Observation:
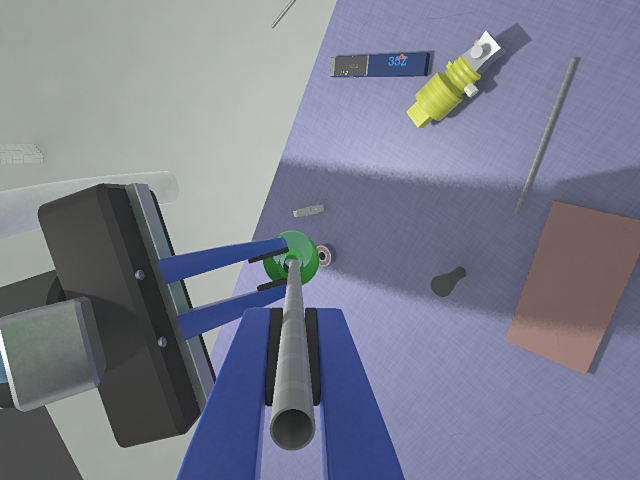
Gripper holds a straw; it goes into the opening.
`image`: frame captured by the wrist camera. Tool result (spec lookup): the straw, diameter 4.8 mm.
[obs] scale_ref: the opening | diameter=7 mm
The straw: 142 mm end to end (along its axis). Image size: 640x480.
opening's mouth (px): (290, 266)
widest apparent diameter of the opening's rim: 15 px
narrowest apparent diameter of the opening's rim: 15 px
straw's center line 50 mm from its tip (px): (294, 282)
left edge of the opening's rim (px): (283, 266)
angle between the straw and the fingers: 30 deg
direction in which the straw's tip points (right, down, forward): [-0.06, -0.06, 1.00]
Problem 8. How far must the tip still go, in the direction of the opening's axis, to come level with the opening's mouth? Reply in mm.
Can't tell exactly when looking along the axis: roughly 0 to 8 mm. A side view would settle it.
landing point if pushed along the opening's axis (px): (294, 264)
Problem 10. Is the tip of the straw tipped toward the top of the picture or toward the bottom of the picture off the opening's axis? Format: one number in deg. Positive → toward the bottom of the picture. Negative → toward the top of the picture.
-1
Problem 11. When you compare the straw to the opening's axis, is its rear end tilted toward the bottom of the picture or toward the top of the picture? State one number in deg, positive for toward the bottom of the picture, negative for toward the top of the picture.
1
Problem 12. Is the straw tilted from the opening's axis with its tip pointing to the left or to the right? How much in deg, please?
0 deg
